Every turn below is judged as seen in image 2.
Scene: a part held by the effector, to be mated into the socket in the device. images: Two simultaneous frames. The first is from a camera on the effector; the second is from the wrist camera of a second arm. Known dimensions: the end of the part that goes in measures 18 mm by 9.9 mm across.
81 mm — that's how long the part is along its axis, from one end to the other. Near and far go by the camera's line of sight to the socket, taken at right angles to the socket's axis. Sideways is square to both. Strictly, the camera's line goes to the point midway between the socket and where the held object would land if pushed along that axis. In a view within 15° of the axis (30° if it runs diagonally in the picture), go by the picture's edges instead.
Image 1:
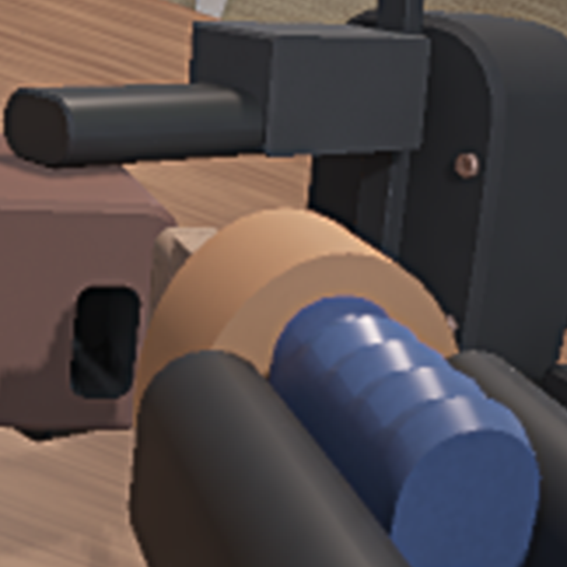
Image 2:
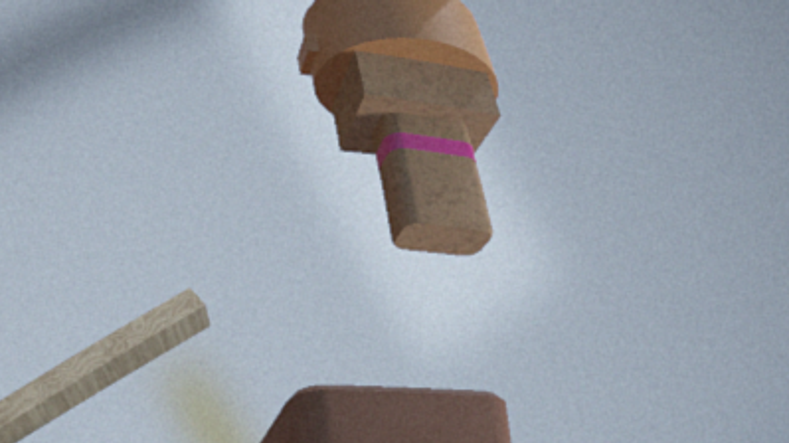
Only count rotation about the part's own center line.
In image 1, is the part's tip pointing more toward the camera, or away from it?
Away
